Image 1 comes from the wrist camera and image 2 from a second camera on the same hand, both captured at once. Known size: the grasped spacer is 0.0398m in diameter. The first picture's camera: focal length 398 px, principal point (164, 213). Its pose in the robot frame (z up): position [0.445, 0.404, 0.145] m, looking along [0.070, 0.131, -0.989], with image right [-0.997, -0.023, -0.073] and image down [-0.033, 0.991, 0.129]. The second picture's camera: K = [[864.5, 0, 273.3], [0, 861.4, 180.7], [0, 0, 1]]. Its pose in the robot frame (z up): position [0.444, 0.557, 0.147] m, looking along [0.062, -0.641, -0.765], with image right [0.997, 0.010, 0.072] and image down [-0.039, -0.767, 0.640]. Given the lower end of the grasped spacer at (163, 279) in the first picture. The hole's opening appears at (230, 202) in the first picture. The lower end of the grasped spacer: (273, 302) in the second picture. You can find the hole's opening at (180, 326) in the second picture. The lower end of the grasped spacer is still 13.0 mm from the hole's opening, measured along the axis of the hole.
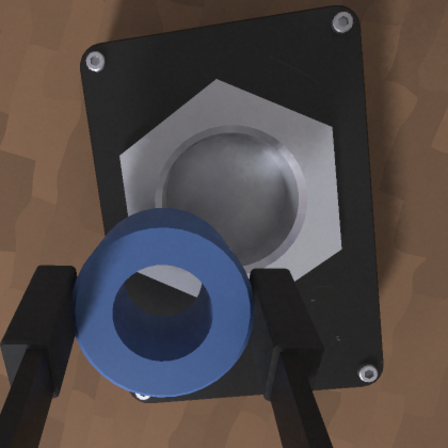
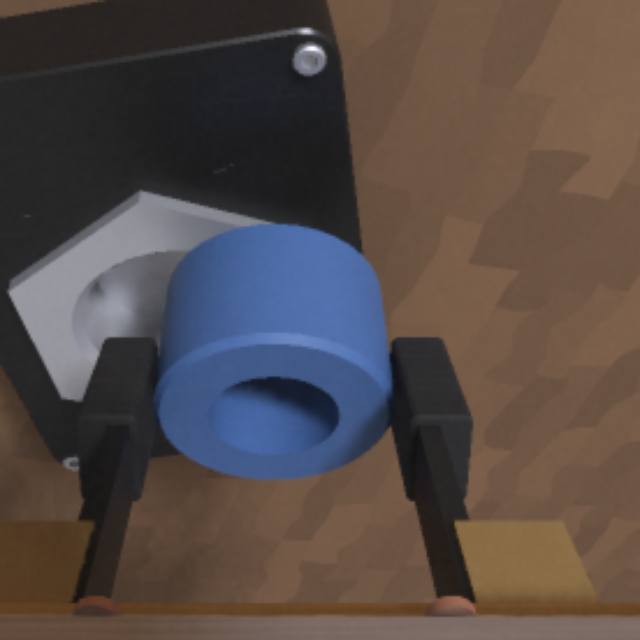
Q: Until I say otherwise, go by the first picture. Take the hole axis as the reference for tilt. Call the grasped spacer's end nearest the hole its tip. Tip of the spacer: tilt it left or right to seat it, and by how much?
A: Right by 4°
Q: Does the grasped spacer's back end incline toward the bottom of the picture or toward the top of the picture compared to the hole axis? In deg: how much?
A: 0°
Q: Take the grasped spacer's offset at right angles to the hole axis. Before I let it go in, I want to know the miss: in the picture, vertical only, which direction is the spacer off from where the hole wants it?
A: Down
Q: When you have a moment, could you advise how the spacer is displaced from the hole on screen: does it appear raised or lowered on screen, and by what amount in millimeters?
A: Lowered, 20.2 mm
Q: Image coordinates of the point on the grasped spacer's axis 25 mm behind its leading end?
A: (162, 313)
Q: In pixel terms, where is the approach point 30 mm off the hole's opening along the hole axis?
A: (242, 215)
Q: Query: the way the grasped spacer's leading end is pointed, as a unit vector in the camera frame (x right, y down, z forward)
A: [0.00, -0.13, 0.99]
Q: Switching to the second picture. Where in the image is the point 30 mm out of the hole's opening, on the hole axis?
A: (179, 451)
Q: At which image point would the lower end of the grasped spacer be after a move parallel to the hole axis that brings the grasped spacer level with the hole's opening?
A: (269, 253)
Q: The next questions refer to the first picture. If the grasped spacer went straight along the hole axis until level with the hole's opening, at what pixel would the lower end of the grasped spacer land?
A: (166, 266)
